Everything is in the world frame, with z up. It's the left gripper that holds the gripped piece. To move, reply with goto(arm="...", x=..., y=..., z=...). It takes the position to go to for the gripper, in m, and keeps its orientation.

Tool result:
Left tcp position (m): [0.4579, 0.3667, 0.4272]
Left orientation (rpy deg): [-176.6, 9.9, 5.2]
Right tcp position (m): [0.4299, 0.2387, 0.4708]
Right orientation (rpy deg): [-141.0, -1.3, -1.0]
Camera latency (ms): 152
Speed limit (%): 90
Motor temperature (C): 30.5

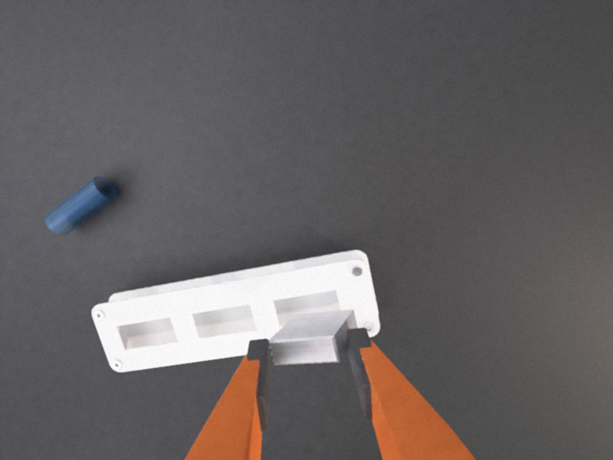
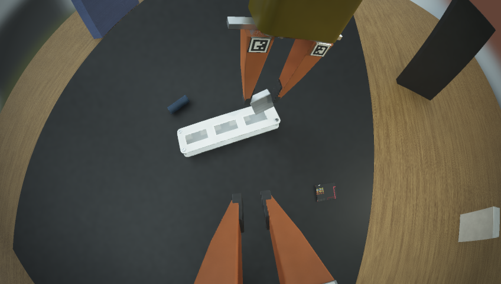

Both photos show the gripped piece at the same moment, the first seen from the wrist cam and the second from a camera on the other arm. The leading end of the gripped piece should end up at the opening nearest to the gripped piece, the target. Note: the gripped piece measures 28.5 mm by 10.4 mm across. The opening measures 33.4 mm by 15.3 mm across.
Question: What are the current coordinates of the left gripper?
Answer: [0.4579, 0.3667, 0.4272]
